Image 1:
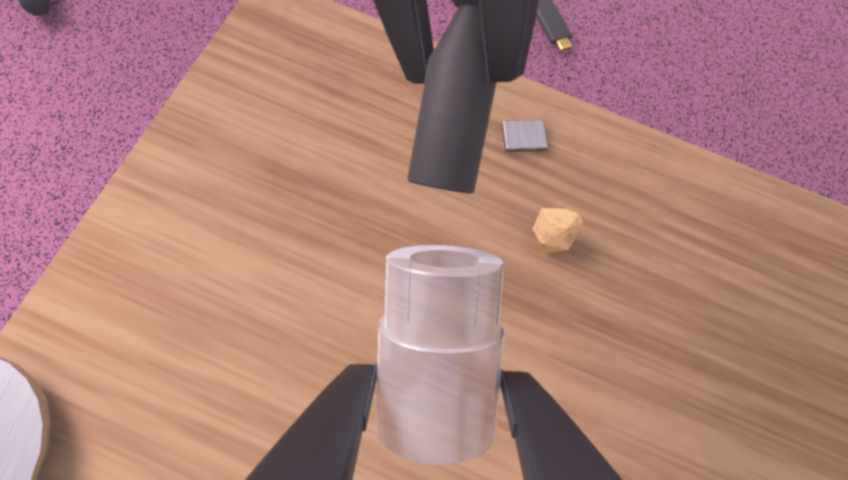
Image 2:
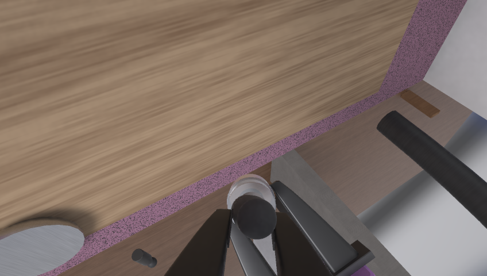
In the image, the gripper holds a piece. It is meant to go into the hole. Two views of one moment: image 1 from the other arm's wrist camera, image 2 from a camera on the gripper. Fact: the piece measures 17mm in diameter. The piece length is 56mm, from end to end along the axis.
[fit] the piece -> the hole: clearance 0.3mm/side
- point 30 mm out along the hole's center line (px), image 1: [451, 136]
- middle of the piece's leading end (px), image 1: [440, 187]
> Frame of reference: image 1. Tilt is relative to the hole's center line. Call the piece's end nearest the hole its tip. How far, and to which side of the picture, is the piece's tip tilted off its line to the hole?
8° to the left
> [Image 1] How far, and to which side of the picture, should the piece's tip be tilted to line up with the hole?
8° to the right
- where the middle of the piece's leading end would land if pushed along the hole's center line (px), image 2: [246, 204]
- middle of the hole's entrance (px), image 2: [251, 206]
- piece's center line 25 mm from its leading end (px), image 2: [251, 214]
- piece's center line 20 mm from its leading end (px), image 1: [456, 106]
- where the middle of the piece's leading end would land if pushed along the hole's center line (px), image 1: [436, 255]
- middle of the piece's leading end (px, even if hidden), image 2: [246, 210]
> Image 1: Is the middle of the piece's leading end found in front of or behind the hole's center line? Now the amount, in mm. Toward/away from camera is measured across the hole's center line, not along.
2 mm behind
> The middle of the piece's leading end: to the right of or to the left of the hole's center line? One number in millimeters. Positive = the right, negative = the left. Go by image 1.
-2
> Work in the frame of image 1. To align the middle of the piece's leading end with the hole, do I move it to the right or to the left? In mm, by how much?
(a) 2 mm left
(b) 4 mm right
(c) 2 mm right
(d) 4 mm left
c
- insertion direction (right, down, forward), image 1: [-0.05, 0.97, 0.22]
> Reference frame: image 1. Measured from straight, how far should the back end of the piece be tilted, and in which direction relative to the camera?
4°, toward the camera
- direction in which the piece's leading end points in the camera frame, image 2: [-0.09, 0.17, 0.98]
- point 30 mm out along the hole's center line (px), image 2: [252, 217]
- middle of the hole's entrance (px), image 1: [445, 258]
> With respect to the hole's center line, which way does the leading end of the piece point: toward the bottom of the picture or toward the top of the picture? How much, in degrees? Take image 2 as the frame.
8° down
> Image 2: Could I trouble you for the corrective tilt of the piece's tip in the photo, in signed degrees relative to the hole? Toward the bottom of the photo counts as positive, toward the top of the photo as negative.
-8°
